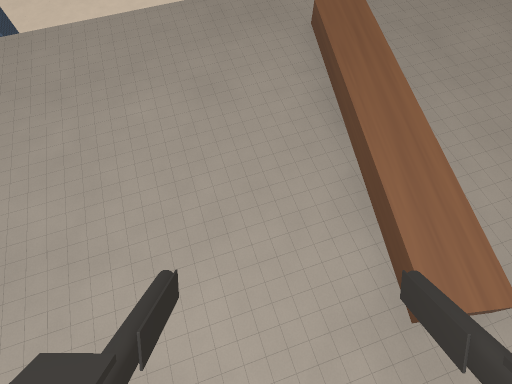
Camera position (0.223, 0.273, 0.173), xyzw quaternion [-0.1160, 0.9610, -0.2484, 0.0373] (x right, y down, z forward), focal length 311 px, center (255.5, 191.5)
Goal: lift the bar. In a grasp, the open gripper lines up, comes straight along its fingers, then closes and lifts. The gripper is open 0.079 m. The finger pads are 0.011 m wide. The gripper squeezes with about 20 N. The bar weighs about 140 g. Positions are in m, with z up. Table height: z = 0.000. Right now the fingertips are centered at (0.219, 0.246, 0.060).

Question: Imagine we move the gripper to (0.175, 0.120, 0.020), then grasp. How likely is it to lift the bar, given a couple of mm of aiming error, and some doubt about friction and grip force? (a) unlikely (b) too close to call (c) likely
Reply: c

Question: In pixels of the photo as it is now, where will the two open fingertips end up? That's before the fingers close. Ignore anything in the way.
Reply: (327, 120) and (450, 119)

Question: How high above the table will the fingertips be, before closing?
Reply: 0.020 m

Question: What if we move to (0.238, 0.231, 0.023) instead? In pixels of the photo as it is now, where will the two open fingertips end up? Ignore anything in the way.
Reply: (170, 260) and (331, 260)

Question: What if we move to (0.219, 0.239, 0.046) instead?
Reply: (192, 273) and (387, 274)

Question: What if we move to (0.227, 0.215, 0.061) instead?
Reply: (186, 201) and (382, 200)

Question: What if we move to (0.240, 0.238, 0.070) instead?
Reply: (122, 239) and (349, 239)

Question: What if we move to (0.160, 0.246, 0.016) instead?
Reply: (322, 337) and (497, 338)

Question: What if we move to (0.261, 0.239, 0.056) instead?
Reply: (87, 242) and (287, 242)

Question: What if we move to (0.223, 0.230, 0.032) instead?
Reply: (197, 259) and (369, 260)
